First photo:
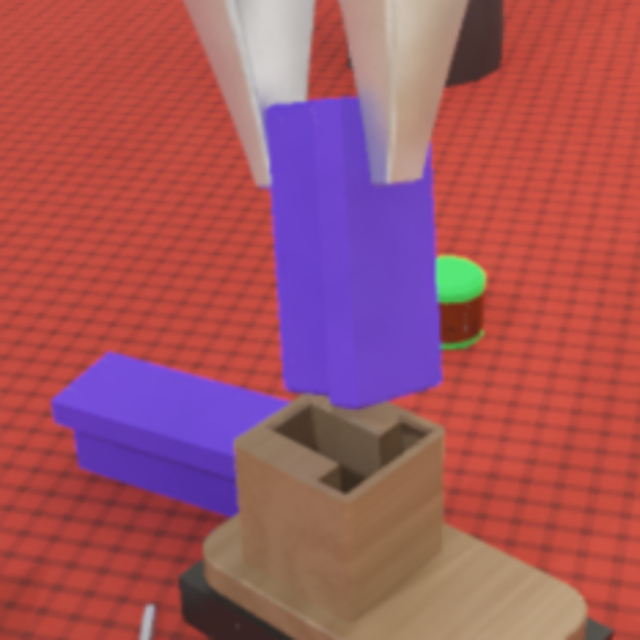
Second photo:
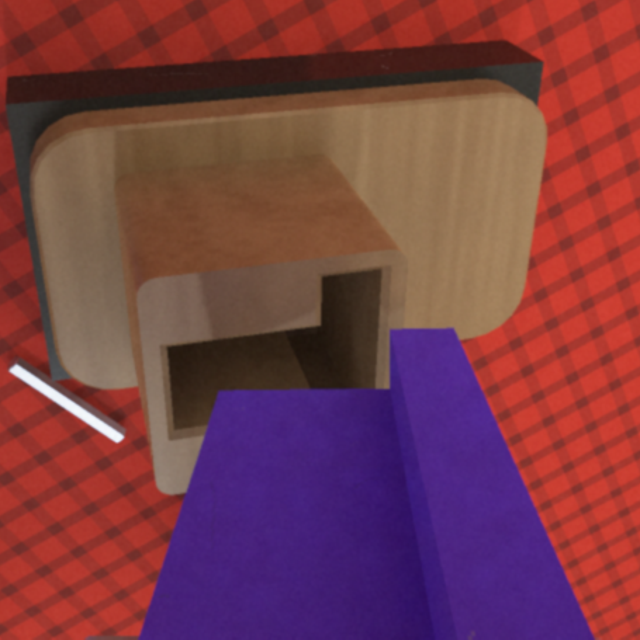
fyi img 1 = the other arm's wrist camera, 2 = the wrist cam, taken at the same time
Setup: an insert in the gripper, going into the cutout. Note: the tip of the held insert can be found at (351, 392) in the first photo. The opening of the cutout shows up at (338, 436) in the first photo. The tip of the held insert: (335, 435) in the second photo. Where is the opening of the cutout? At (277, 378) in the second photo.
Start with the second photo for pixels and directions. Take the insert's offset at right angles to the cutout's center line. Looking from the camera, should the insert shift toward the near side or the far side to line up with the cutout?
Near side
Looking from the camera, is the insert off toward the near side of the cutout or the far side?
Far side
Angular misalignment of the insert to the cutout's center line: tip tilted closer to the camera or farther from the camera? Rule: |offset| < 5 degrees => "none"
Farther
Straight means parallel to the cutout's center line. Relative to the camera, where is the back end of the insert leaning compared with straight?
Toward the camera
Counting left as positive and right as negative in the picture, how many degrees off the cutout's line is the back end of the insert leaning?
10°
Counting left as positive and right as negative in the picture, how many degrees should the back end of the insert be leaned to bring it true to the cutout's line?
-10°
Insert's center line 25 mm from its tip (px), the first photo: (345, 285)
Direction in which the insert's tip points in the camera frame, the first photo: [0.07, 0.98, 0.16]
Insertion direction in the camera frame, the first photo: [0.07, 0.85, 0.53]
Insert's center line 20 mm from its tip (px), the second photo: (337, 510)
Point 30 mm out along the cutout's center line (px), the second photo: (338, 525)
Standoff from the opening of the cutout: 14.3 mm
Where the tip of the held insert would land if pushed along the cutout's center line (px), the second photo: (307, 373)
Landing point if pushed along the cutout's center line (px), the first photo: (352, 443)
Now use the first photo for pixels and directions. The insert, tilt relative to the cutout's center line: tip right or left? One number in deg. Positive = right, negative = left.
2
